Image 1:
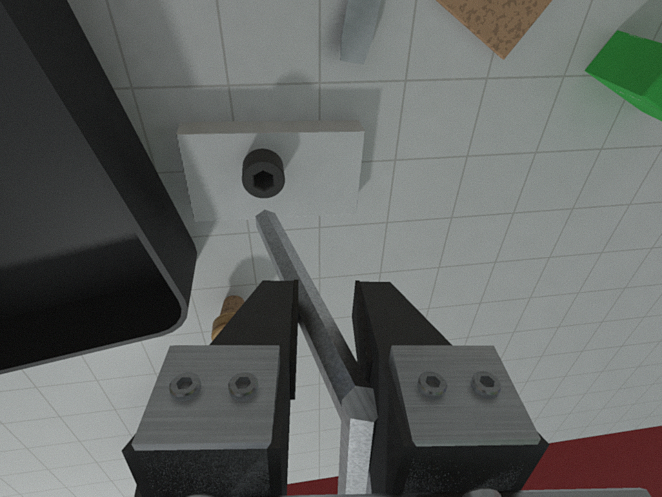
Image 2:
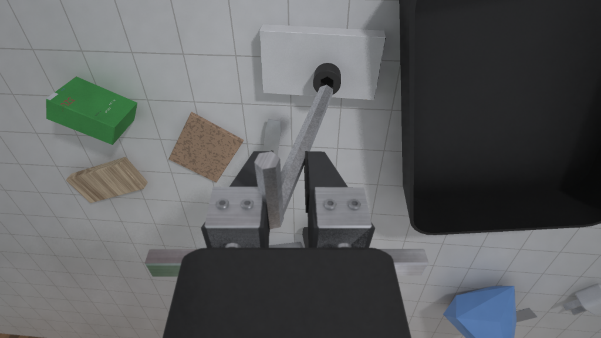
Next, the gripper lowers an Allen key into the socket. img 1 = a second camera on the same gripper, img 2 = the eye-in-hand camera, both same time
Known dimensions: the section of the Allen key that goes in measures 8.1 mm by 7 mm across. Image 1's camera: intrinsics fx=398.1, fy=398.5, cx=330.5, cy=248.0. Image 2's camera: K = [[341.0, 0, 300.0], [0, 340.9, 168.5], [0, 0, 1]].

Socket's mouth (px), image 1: [263, 180]
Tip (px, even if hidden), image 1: [265, 219]
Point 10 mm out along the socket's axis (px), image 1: [264, 194]
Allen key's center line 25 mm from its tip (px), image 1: [283, 255]
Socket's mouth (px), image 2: [326, 83]
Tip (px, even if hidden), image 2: [326, 90]
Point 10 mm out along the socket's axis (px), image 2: [326, 91]
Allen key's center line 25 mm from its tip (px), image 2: [314, 119]
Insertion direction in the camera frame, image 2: [0.09, -0.64, 0.76]
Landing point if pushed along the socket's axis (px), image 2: [327, 75]
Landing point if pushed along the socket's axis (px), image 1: [264, 192]
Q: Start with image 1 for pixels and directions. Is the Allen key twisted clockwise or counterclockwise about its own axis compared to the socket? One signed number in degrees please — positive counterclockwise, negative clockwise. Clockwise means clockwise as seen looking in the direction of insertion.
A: 0
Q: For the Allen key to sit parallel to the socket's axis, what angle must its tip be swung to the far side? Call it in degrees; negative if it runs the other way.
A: -8
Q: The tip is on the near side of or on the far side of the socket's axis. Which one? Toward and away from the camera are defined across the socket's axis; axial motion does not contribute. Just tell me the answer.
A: Far side
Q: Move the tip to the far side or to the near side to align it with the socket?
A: Near side
